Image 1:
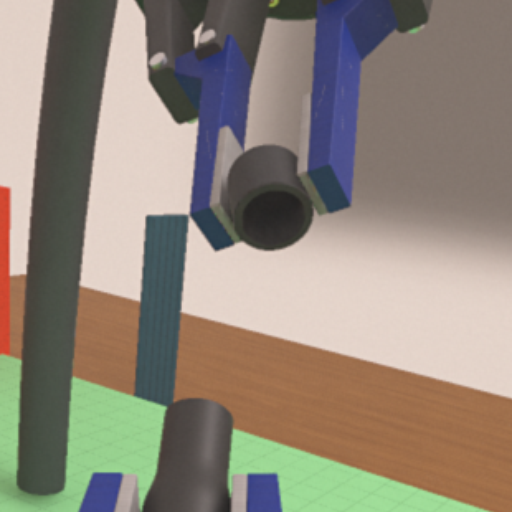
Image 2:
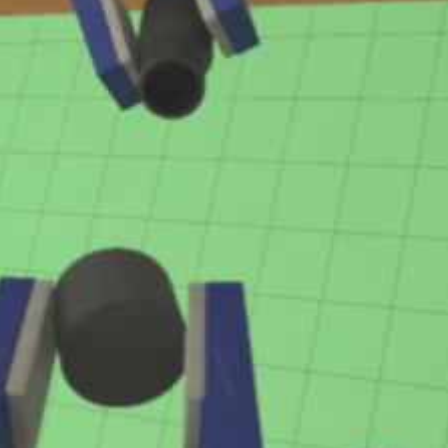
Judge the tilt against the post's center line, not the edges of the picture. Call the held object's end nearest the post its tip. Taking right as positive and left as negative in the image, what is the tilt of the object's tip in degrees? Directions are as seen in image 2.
-12°

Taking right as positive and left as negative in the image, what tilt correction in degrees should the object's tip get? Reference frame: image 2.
12°

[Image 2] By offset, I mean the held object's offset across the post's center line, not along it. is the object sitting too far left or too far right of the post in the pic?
too far left

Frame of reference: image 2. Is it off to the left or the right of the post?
left

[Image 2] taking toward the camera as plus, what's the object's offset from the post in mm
-11 mm

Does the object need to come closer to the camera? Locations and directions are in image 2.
Yes.

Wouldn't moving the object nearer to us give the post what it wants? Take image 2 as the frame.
Yes
